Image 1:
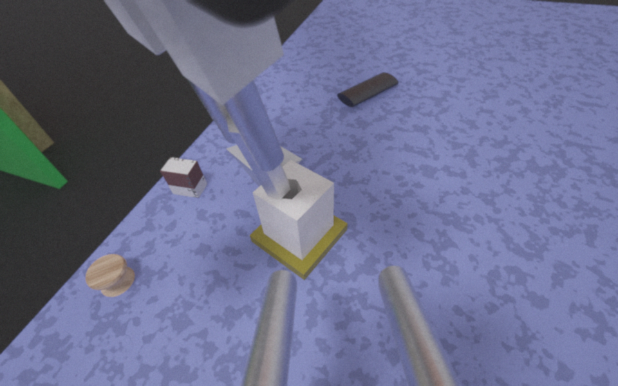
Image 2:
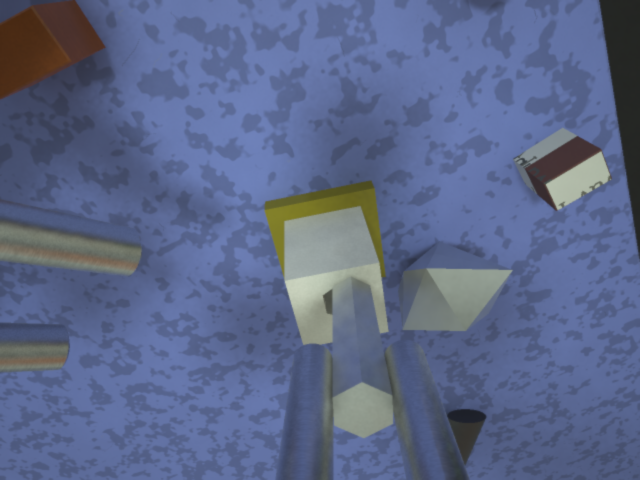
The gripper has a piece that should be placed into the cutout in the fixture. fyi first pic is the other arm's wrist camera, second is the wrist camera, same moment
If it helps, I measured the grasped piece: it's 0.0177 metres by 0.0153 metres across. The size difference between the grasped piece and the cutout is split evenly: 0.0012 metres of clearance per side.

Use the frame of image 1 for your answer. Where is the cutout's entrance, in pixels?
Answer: [286, 188]
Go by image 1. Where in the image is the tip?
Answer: [278, 187]
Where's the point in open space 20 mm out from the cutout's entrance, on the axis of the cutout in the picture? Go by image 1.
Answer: [283, 167]
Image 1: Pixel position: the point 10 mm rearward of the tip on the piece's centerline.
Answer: [274, 179]
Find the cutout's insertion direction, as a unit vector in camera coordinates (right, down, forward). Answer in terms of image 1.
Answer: [0.05, 0.65, 0.75]
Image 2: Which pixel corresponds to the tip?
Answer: [351, 296]
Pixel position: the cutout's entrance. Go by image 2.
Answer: [345, 300]
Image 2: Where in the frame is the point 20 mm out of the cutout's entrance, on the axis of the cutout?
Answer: [351, 334]
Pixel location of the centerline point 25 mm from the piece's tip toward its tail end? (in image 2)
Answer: [354, 327]
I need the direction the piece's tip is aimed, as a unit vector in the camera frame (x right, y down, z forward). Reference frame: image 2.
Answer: [0.03, -0.32, 0.95]
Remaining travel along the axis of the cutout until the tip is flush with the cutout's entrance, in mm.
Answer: 3.8 mm
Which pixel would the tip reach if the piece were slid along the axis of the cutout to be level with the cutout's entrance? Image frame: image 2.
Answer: [350, 290]
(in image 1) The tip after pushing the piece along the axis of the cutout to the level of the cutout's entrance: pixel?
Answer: [278, 191]
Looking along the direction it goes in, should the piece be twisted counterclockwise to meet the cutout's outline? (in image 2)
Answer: Yes.
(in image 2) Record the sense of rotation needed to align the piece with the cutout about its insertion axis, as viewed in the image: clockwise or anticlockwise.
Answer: anticlockwise
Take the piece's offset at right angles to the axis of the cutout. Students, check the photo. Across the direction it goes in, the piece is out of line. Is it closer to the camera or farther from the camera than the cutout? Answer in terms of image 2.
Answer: Closer
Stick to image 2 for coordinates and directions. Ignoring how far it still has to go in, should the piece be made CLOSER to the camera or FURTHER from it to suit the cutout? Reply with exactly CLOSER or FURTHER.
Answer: FURTHER
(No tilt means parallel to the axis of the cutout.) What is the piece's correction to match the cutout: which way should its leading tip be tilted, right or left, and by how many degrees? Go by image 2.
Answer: Left, 3 degrees
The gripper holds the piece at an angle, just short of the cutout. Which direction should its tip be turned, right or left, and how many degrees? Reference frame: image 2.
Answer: Left, 3 degrees
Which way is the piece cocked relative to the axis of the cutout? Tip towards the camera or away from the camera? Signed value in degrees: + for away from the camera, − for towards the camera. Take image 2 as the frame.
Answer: 14
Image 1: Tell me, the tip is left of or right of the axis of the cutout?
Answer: Left
